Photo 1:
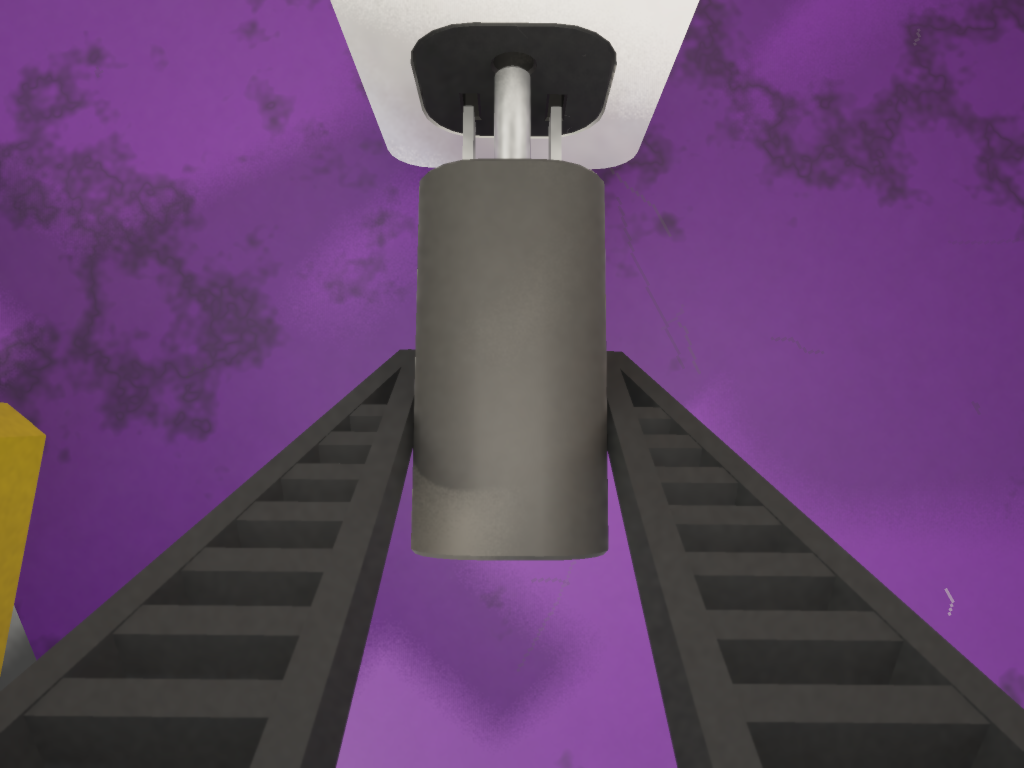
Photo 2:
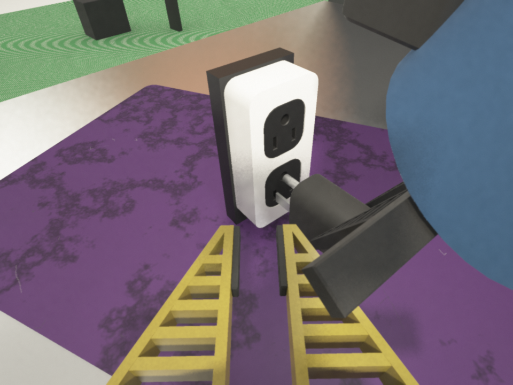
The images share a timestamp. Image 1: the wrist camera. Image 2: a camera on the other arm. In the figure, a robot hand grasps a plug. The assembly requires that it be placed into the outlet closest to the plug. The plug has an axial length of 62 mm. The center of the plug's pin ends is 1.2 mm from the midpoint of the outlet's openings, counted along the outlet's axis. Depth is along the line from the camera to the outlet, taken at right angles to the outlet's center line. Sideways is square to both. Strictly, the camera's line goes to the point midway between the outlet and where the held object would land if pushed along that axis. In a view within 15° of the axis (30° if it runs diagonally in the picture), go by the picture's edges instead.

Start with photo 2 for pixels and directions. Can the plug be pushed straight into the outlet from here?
Yes. It's lined up and straight, so guide it straight in.
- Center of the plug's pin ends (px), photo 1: [512, 96]
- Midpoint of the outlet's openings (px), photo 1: [513, 89]
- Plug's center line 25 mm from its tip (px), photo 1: [511, 267]
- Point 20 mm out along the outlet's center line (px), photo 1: [512, 224]
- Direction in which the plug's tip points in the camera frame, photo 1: [0.01, -0.99, 0.12]
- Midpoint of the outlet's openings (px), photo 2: [283, 183]
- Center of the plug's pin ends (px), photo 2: [284, 185]
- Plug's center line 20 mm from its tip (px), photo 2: [309, 203]
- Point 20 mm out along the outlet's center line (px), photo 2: [307, 202]
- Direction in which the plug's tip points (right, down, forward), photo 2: [-0.62, -0.52, 0.59]
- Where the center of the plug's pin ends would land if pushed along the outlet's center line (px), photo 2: [283, 184]
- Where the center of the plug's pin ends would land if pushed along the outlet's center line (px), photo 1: [512, 89]

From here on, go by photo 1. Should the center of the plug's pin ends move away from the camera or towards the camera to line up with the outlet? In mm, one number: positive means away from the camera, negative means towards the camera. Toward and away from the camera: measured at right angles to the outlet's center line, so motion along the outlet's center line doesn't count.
0.0

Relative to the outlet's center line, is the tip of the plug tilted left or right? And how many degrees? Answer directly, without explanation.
0°

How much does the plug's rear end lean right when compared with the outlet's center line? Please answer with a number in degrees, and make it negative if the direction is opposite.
0
